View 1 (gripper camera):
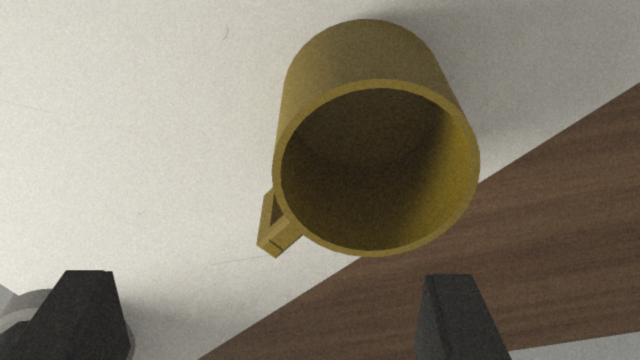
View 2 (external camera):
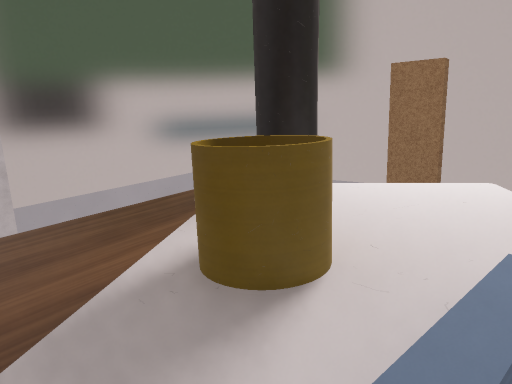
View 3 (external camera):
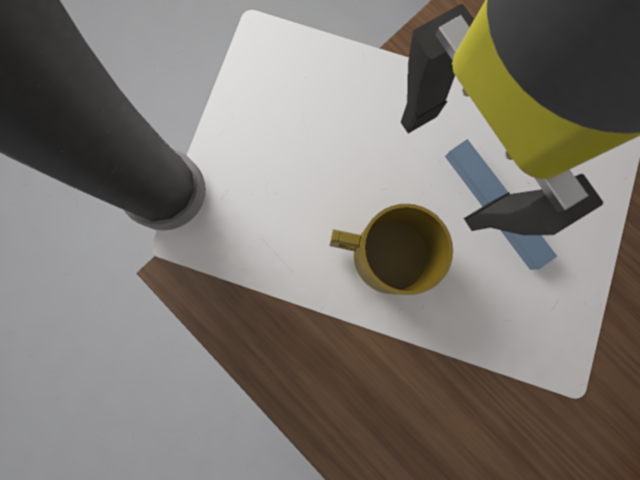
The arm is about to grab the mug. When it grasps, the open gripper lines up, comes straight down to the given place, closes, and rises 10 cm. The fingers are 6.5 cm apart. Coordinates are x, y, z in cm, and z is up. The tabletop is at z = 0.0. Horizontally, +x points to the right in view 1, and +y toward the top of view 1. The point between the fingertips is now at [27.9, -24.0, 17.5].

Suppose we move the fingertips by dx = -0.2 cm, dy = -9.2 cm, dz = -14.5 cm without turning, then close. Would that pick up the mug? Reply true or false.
false

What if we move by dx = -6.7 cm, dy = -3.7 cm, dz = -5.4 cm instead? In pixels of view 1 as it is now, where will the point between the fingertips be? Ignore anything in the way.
[88, 274]

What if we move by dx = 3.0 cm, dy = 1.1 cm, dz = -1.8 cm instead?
[399, 221]

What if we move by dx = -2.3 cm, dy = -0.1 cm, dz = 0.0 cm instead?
[166, 313]

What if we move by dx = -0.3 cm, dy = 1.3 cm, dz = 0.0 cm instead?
[253, 264]

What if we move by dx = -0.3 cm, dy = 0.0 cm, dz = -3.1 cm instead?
[268, 226]

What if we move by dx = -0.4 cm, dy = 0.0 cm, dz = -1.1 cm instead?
[259, 278]

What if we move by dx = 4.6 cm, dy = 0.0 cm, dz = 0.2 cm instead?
[482, 318]
